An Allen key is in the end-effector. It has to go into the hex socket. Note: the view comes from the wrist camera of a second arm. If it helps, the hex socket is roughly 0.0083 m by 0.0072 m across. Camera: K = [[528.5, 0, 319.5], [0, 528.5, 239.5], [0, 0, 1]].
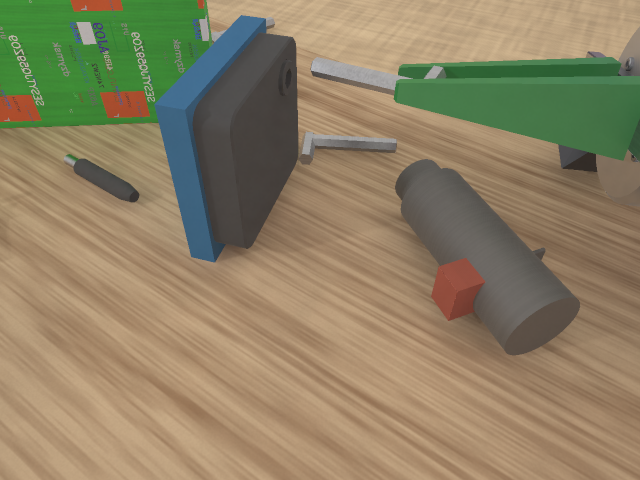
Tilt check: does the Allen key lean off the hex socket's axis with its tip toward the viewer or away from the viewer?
Away
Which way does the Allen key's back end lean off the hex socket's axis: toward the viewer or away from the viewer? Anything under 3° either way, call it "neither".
Toward
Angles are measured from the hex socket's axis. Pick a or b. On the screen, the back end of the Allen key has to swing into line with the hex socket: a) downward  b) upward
b
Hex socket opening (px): (288, 78)
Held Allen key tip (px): (313, 66)
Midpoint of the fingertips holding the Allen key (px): (396, 82)
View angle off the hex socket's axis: 73°
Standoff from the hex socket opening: 9.8 mm
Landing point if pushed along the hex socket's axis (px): (290, 62)
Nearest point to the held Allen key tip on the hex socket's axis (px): (311, 82)
